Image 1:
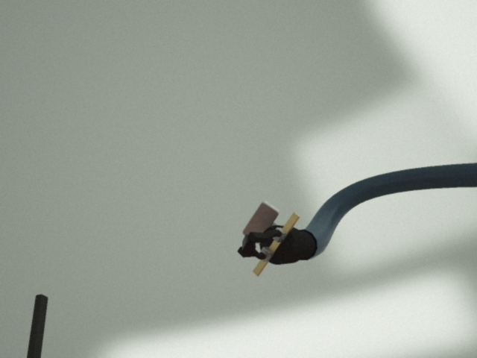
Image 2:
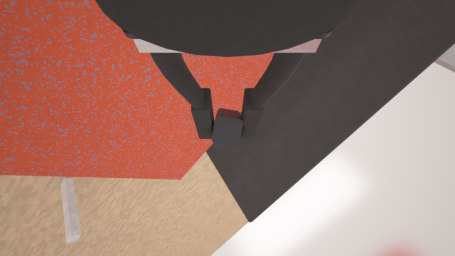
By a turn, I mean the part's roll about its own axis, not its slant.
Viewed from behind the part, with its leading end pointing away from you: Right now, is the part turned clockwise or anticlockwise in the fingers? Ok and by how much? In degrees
Clockwise, 9.7°

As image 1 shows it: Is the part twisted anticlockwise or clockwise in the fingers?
Anticlockwise

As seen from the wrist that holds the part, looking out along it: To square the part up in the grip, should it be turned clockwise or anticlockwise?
Anticlockwise
